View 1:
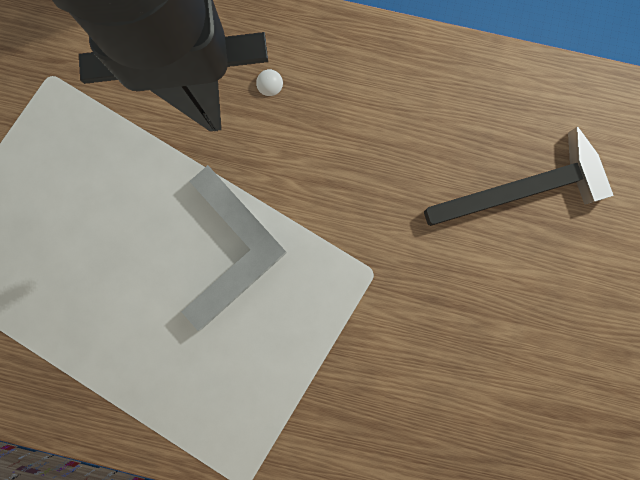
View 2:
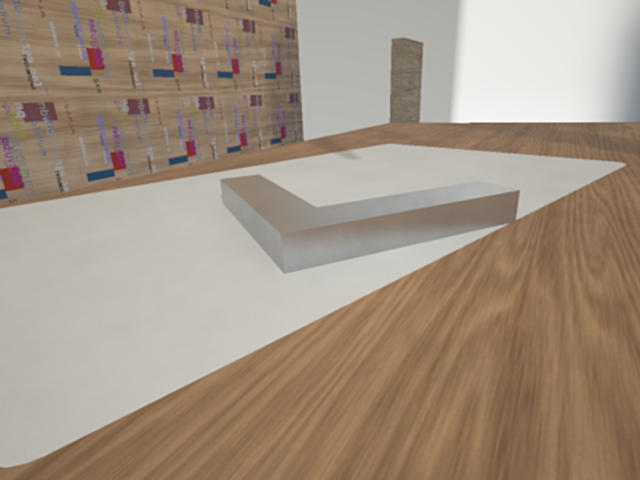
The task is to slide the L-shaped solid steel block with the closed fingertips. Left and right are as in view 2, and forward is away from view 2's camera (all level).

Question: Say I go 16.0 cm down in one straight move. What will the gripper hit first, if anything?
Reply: The table
